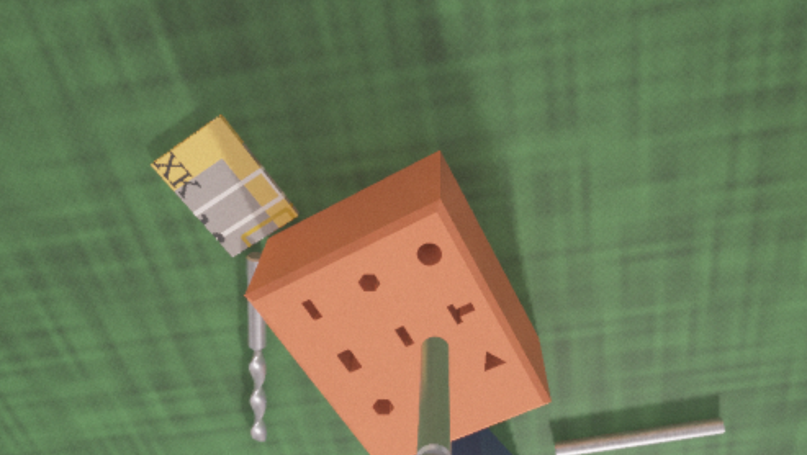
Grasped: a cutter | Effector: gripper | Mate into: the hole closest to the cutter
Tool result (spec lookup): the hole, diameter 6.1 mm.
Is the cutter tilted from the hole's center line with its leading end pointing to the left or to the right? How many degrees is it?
0°

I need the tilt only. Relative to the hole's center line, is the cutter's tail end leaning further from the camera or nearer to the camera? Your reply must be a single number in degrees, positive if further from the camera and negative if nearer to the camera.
0

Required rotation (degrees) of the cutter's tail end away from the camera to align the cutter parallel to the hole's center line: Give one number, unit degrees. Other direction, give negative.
0

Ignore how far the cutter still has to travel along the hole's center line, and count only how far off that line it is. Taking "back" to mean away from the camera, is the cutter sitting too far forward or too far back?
too far forward

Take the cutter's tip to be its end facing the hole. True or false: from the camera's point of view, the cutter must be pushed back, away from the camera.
True

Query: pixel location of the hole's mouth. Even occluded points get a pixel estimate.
[429, 254]

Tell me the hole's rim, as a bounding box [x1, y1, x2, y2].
[416, 242, 442, 265]

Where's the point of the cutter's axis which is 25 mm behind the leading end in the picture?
[434, 432]

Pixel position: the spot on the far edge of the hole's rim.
[429, 265]

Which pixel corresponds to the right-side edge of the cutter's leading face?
[446, 346]

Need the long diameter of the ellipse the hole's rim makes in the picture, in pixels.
25 px

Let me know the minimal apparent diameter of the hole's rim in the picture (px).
23 px

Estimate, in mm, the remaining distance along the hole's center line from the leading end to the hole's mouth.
41.9 mm

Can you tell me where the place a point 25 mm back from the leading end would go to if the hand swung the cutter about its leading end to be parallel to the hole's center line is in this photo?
[434, 431]

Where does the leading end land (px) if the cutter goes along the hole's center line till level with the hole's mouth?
[435, 247]
